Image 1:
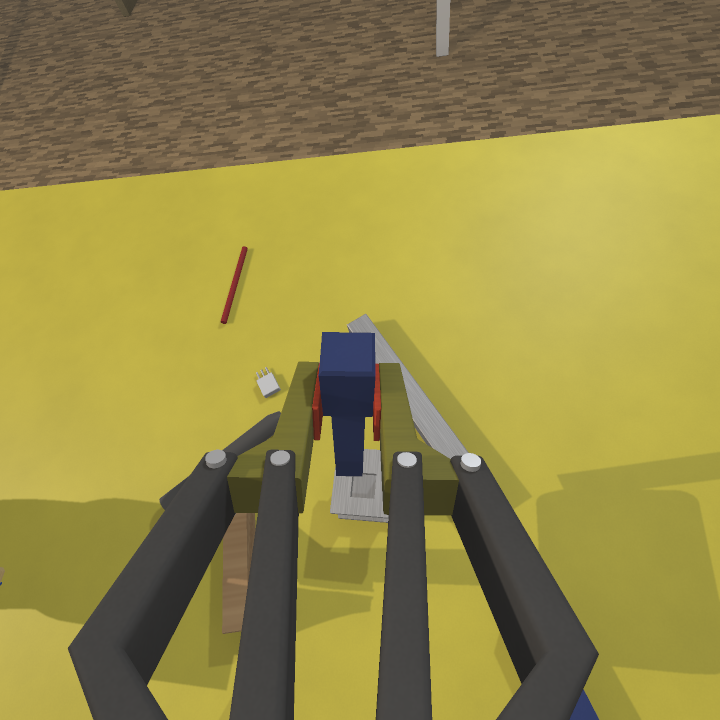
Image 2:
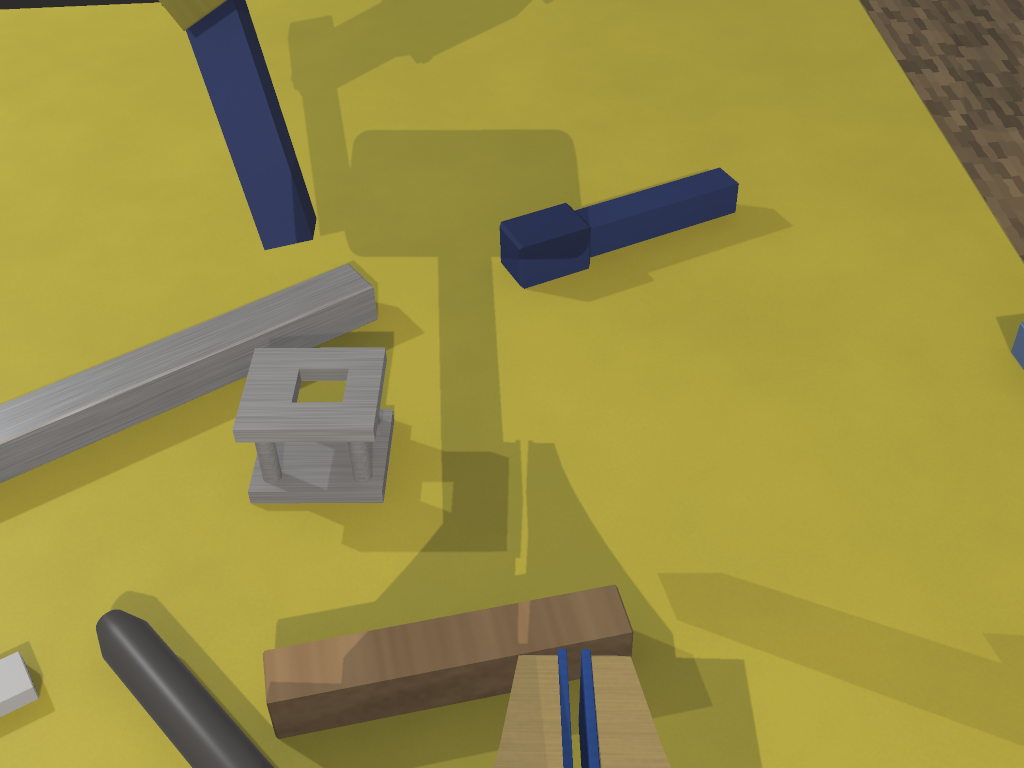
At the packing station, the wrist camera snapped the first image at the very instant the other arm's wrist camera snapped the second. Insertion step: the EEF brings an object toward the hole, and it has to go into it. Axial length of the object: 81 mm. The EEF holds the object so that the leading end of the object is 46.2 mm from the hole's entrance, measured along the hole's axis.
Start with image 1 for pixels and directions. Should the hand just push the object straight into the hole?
Not yet. Swing the object's back end 9° left and 10° toward the bottom of the picture, pivoting on its lower end. Roll it 6° clockwise, as seen from its back end. Move the object 1 mm toward the bottom of the picture. Then guide it straight in.
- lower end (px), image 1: [349, 463]
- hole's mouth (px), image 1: [363, 485]
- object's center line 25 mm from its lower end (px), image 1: [349, 438]
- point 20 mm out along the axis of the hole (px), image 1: [357, 477]
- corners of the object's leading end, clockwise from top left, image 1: [337, 451], [362, 451], [362, 476], [336, 476]
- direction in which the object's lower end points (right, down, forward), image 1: [-0.02, 0.59, 0.81]
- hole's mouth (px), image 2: [320, 385]
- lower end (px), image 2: [291, 234]
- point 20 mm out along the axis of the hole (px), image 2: [309, 323]
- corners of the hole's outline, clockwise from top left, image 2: [299, 368], [348, 368], [342, 402], [291, 402]
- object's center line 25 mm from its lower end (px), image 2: [256, 133]
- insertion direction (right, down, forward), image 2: [0.02, 0.75, 0.66]
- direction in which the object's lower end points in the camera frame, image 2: [0.20, 0.82, 0.54]
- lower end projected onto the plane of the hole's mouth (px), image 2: [317, 384]
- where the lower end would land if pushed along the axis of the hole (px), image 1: [364, 483]
